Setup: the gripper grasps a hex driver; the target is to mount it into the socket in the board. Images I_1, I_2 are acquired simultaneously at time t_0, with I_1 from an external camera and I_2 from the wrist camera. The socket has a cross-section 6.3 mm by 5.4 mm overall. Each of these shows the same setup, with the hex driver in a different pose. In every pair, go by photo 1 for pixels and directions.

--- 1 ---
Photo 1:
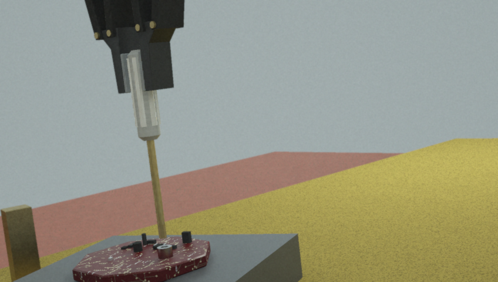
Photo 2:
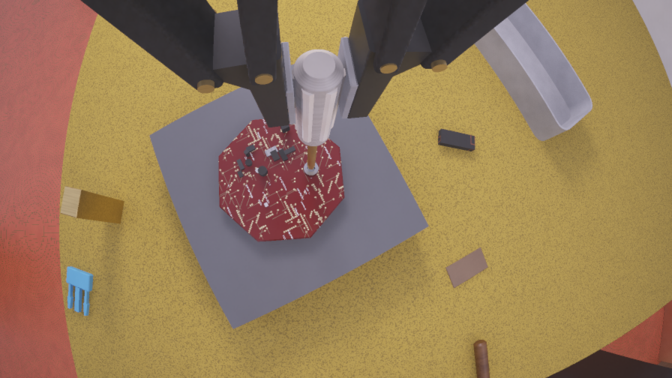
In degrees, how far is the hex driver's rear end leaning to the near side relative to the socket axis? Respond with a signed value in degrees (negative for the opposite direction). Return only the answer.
0

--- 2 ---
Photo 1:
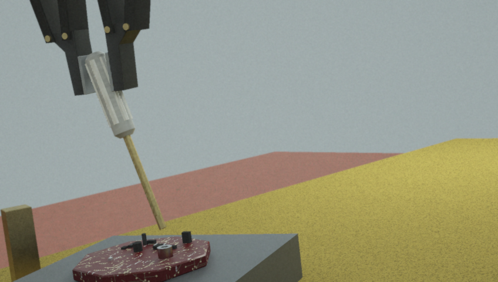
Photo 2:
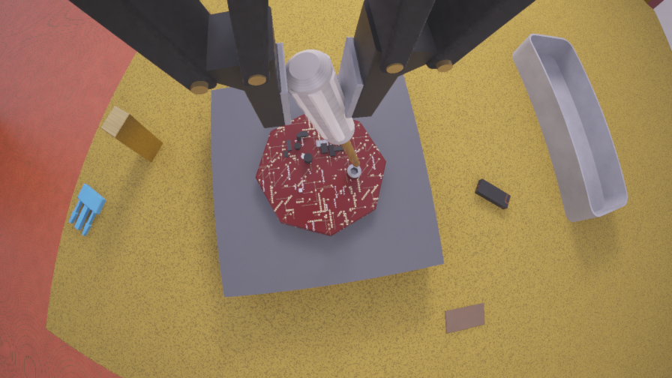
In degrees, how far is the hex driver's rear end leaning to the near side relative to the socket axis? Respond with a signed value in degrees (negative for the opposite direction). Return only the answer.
-8

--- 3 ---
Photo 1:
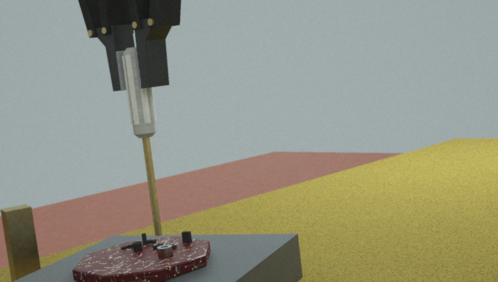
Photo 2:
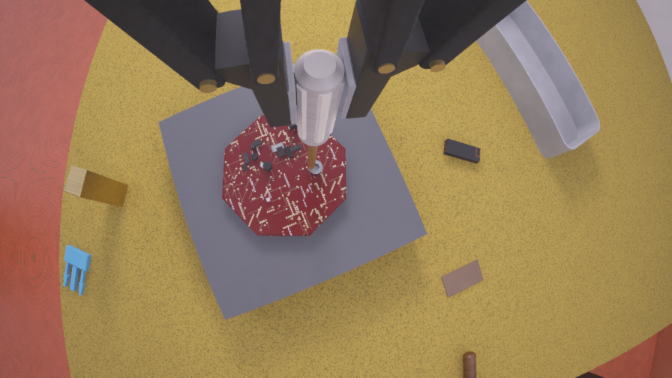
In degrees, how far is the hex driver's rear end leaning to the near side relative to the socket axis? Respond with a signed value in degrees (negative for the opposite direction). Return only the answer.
0
